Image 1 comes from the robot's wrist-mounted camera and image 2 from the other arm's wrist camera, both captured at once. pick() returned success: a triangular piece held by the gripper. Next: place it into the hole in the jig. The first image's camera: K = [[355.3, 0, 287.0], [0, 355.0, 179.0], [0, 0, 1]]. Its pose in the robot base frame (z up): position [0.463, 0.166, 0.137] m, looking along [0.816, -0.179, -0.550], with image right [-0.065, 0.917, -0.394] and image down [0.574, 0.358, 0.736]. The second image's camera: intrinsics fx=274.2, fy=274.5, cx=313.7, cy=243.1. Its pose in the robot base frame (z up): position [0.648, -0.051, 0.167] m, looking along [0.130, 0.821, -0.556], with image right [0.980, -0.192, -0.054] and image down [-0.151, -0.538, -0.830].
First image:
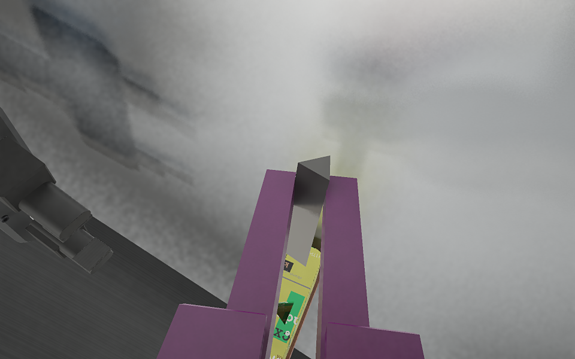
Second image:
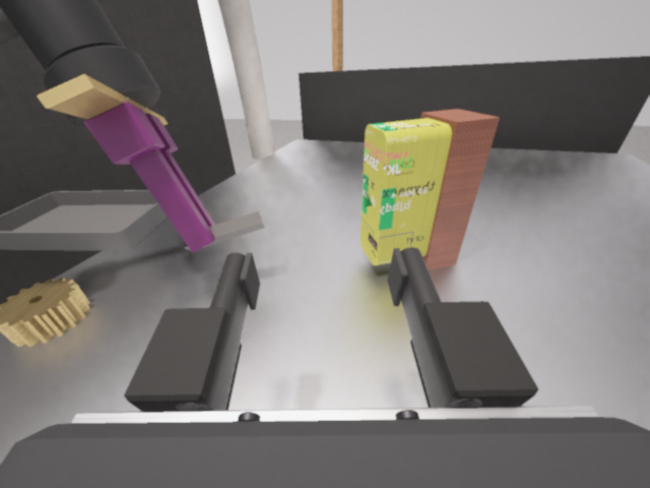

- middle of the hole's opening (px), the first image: (283, 309)
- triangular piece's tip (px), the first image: (298, 253)
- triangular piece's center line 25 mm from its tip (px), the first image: (305, 224)
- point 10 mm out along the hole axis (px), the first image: (283, 305)
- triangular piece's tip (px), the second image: (262, 220)
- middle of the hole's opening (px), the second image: (367, 200)
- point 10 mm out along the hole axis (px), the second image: (356, 201)
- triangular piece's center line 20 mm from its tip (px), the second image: (238, 228)
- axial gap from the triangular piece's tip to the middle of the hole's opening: 90 mm
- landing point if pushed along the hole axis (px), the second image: (365, 204)
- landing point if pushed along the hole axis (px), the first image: (290, 304)

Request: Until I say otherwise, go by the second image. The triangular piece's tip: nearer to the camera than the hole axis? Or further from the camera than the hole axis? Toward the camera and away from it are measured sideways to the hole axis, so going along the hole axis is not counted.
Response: further

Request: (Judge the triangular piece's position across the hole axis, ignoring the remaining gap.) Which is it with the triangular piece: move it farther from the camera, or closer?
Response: Move it closer to the camera, 6 mm.

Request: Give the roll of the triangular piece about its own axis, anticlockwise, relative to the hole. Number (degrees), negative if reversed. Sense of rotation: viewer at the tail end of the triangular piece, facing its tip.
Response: 16

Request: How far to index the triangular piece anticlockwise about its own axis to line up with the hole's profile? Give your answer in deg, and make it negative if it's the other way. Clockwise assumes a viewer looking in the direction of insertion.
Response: -16

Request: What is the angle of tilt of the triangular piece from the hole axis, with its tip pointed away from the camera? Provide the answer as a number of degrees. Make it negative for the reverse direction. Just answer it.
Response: -5

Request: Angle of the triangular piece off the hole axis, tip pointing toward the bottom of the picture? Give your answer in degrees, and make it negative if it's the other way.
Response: -9

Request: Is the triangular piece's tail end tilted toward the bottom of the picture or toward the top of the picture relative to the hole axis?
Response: down

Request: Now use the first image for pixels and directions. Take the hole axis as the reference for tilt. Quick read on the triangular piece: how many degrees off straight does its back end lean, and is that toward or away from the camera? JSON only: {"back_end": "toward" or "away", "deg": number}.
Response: {"back_end": "away", "deg": 10}

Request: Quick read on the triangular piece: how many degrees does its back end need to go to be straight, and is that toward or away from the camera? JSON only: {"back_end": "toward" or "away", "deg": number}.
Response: {"back_end": "toward", "deg": 10}
